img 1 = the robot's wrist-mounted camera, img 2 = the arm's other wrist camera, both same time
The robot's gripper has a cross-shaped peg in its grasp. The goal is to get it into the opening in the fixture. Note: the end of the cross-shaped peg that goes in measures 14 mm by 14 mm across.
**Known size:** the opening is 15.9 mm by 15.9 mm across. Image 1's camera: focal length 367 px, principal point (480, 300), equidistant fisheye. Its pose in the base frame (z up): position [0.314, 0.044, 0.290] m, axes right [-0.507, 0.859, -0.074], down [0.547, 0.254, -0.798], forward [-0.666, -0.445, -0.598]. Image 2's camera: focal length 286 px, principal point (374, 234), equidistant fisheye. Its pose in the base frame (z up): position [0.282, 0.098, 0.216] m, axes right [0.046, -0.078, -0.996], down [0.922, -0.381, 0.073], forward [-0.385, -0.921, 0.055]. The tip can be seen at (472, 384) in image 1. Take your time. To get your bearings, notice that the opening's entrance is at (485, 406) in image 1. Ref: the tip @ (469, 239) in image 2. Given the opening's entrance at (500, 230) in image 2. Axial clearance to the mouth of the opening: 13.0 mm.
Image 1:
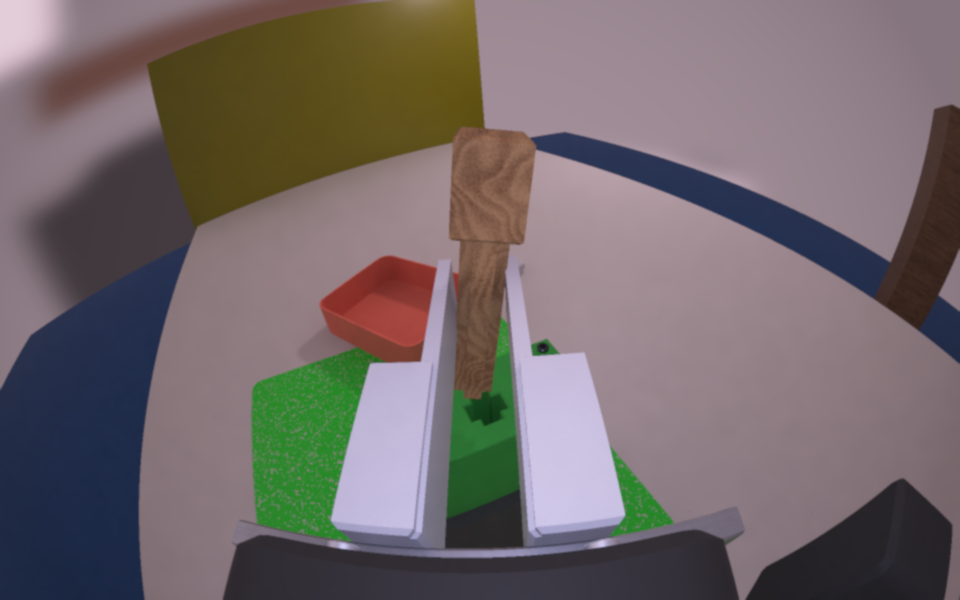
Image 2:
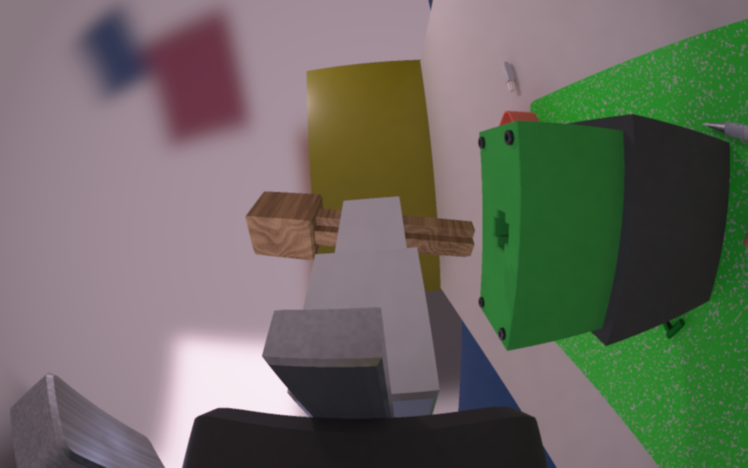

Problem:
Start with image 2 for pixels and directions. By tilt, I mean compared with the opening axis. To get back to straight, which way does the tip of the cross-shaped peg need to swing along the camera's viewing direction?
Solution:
Toward the camera

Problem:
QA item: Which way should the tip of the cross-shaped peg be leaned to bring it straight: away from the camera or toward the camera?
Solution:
The tip should be leaned 2° toward the camera.

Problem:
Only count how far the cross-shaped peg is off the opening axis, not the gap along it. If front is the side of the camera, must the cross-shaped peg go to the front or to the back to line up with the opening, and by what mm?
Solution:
To the front, 3.4 mm.

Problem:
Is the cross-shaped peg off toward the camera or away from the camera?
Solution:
away from the camera

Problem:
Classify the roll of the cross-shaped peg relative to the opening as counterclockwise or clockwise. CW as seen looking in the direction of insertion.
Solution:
Clockwise

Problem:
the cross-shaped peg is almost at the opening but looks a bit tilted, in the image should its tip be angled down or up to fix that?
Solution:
its tip should be angled up.

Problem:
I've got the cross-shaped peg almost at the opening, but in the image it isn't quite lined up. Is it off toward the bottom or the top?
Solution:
bottom

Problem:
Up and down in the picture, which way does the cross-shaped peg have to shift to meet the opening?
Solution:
Up
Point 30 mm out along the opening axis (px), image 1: (480, 355)
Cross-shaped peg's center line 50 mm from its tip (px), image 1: (482, 267)
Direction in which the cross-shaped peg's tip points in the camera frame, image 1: [-0.07, 0.84, 0.54]
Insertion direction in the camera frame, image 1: [0.07, 0.80, 0.60]
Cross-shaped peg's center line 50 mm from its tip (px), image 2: (348, 229)
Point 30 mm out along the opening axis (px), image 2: (430, 235)
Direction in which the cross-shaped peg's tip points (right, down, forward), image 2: [1.00, 0.08, -0.02]
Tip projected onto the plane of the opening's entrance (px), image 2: (497, 237)
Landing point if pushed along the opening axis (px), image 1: (475, 405)
